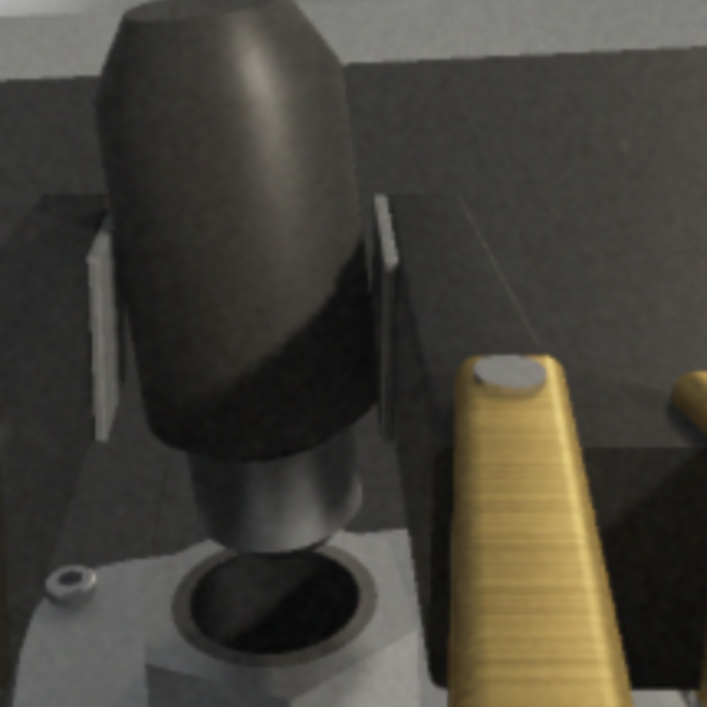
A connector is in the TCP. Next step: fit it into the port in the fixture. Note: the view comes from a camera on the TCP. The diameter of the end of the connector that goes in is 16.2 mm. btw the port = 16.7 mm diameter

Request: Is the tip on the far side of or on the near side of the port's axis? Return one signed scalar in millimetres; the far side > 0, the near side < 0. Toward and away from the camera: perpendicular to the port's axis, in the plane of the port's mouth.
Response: 2.3
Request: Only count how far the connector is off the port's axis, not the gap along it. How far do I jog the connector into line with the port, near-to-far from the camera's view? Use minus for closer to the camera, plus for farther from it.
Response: -2.3 mm
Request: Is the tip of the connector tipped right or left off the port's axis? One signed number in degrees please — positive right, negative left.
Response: 5
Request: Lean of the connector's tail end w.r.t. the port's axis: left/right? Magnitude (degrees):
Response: 5° left
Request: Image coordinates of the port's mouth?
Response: (274, 597)
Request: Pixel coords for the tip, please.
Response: (283, 525)
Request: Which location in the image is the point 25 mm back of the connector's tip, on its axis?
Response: (247, 287)
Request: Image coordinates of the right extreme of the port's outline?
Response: (359, 591)
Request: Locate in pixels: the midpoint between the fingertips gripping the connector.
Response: (251, 276)
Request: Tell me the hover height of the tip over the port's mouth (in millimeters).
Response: 6.3
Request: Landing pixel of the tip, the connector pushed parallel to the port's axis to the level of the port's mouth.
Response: (286, 582)
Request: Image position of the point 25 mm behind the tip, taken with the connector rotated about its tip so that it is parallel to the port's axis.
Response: (269, 286)
